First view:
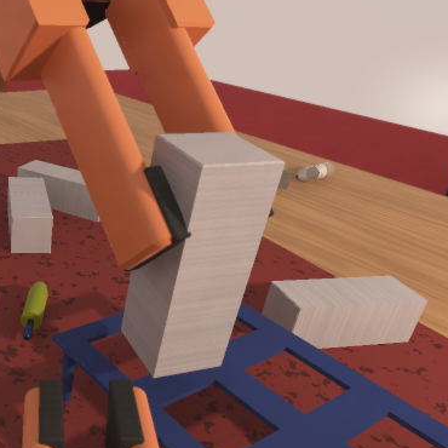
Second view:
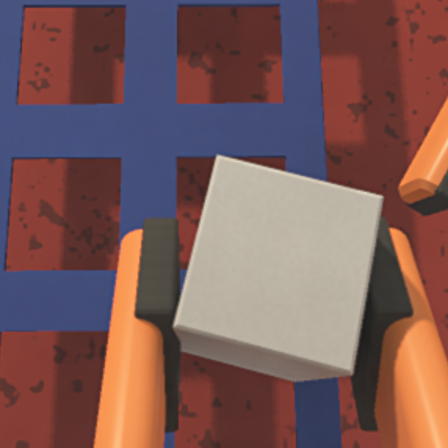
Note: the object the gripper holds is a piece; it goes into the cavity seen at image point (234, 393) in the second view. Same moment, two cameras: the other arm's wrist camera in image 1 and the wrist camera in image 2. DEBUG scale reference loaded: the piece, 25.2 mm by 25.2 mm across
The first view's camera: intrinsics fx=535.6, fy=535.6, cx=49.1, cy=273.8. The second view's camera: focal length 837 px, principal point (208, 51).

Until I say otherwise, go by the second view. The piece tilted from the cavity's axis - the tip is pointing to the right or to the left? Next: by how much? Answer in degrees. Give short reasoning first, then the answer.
Tip at (250, 307)
50 mm back along its center line: (269, 278)
If it were straight, that would be at (264, 292)
The difference has a component of 4.7 px to the right
At about 6.06 px/mm, that's 4.7 / 6.06 = 0.8 mm
Its tail end leans asin(0.8 / 50) = 1° that way, so its tip points to the left
Answer: 1 degree left
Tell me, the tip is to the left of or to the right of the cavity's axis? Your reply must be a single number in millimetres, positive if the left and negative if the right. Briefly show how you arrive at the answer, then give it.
Tip at (250, 307), cavity at (234, 393)
Gap along the axis ≈ 13.6 mm
Pushed straight in, it lands at (247, 310)
Its miss has a component of 14.0 px to the right
Scale that way ≈ 4.3 px/mm
Offset = 14.0 / 4.3 = 3.3 mm
Answer: -3.3
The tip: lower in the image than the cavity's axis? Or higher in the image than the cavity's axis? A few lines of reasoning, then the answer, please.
Tip at (250, 307), cavity at (234, 393)
Gap along the axis ≈ 13.6 mm
Pushed straight in, it lands at (247, 310)
Its miss has a component of 83.3 px toward the top of the picture
Scale that way ≈ 4.58 px/mm
Offset = 83.3 / 4.58 = 18.2 mm
Answer: Higher
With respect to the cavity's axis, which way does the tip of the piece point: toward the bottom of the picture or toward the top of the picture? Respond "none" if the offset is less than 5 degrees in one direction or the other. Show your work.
Tip at (250, 307)
50 mm back along its center line: (269, 278)
If it were straight, that would be at (264, 292)
The difference has a component of 14.0 px toward the top of the picture
At about 6.3 px/mm, that's 14.0 / 6.3 = 2.2 mm
Its tail end leans asin(2.2 / 50) = 3° that way, so its tip points toward the bottom of the picture
Answer: none
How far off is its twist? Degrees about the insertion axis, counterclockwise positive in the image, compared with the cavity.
-15
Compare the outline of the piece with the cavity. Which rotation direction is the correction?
Counterclockwise
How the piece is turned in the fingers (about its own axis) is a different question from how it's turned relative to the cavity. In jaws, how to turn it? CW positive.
-15°
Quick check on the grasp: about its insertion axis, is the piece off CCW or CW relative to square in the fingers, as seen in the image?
CW
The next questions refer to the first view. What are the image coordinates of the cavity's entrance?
(136, 348)
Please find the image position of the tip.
(168, 348)
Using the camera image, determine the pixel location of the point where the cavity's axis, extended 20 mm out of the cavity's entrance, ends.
(144, 305)
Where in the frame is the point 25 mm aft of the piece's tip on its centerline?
(183, 288)
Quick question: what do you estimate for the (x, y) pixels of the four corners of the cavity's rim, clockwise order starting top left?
(86, 339), (139, 321), (187, 358), (132, 381)
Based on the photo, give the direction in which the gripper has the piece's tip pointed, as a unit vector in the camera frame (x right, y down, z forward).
[-0.07, 0.85, 0.53]
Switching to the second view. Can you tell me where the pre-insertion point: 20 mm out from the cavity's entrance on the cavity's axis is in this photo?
(237, 398)
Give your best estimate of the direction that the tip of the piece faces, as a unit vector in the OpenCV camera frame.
[-0.02, 0.38, 0.93]
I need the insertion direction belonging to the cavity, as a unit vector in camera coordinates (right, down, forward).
[0.00, 0.33, 0.94]
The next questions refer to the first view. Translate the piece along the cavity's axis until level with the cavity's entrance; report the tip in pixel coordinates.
(162, 379)
